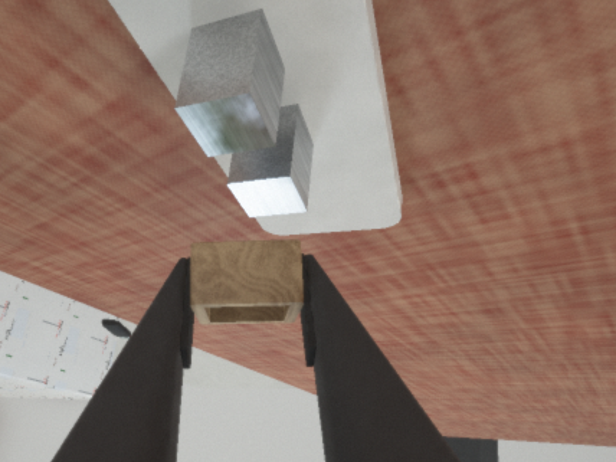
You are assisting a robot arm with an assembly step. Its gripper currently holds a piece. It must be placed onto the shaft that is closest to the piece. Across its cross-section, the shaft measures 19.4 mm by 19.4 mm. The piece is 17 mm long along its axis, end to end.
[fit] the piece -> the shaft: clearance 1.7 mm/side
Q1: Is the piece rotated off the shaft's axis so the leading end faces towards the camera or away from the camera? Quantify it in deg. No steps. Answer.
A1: Towards, 7°
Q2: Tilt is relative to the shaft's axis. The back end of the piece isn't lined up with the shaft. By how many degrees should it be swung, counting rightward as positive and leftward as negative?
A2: -9°
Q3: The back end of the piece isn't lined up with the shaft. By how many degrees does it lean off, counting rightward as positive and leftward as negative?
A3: +9°
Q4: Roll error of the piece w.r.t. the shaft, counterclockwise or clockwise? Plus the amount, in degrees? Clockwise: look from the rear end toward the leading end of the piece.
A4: Clockwise, 21°
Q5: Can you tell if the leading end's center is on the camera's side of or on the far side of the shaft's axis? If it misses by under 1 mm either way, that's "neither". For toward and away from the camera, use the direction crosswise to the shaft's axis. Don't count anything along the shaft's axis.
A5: neither
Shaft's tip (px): (268, 198)
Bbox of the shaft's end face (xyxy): [227, 176, 307, 216]
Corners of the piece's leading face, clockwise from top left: (189, 242), (301, 238), (291, 270), (200, 272)
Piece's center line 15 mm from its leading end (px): (246, 307)
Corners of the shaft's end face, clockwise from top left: (227, 184), (290, 176), (307, 211), (249, 216)
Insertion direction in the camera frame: [0.14, -0.94, 0.31]
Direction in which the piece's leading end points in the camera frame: [-0.01, -0.98, 0.21]
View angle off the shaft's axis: 59°
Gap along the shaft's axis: 20.5 mm
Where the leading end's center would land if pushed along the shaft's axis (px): (253, 197)
